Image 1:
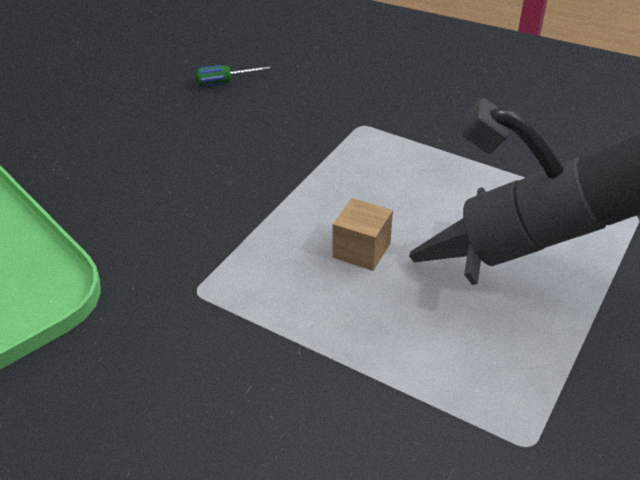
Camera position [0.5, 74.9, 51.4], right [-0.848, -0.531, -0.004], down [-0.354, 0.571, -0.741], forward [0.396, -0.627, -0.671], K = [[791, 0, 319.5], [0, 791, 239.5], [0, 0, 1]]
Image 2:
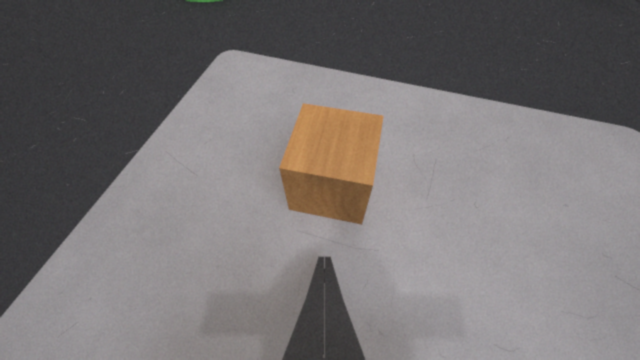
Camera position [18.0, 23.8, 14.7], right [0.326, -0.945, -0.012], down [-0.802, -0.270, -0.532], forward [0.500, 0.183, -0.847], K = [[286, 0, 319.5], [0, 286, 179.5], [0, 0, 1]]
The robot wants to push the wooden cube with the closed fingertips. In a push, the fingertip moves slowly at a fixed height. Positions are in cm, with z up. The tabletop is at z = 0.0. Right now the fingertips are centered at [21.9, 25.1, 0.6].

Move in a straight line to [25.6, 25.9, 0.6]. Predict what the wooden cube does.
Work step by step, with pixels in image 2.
The push goes from [324, 263] to [331, 196].
In image 2, it goes mostly up.
The center of mass is at [333, 165]. Projected to the push's height, it's at [332, 180].
The push's line passes through the center of mass.
Pushing up, through the center of mass, slides it with almost no turn.
Answer: It slides along with almost no turn.
